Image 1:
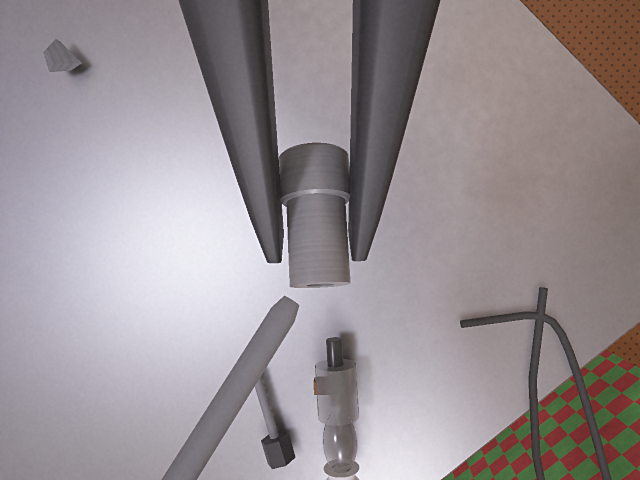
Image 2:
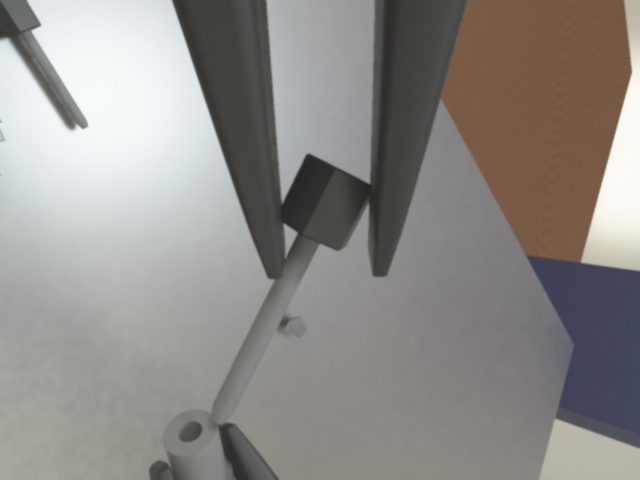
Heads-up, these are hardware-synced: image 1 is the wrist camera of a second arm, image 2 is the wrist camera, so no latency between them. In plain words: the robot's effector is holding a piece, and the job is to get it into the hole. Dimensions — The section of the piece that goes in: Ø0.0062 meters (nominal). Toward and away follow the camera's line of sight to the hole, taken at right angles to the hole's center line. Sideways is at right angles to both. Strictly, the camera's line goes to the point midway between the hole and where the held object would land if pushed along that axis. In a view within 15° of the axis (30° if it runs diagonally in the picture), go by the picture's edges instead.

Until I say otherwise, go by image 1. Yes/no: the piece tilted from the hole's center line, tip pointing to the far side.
yes

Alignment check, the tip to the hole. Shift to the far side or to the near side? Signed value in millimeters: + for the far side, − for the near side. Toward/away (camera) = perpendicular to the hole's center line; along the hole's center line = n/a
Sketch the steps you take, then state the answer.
Image 1: tip at [291, 300], hole at [320, 285]
Image 2: tip at [218, 419], hole at [190, 431]
Let g be the gap along the axis, d the offset away from image 1's camera, and s the offset to the right in image 1
s ≈ -6.7 mm
In image 1 it looks 3.1 mm out along the axis: 1.0 g + 0.09 d = 3.1
In image 2 it looks 0.4 mm out along the axis: 0.64 g + 0.74 d - 0.2 s = 0.4
Solving: g = 3.5 mm, d = -4.3 mm
Answer: 4.3

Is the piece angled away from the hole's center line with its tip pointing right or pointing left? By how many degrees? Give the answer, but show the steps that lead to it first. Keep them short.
Tip at [291, 300]
30 mm back along its center line: [215, 421]
If it were straight, that would be at [297, 441]
The difference has a component of 80.2 px left
At about 4.72 px/mm, that's 80.2 / 4.72 = 17.0 mm
Its rear end leans asin(17.0 / 30) = 35° that way, so its tip points right
Answer: right, 35°

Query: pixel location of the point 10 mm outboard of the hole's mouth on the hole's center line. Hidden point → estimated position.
[322, 327]

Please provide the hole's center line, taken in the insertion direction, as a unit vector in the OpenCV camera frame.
[-0.05, -0.98, 0.19]

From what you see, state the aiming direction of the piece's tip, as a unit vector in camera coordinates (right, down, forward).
[0.52, -0.82, 0.23]

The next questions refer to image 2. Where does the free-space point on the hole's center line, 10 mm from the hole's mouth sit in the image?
[183, 406]

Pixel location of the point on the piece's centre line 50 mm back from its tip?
[299, 256]

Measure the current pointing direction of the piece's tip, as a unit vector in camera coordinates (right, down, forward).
[-0.45, 0.88, 0.15]

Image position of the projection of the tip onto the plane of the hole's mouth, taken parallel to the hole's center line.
[219, 427]

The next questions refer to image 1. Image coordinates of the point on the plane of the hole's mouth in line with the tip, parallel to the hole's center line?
[291, 284]
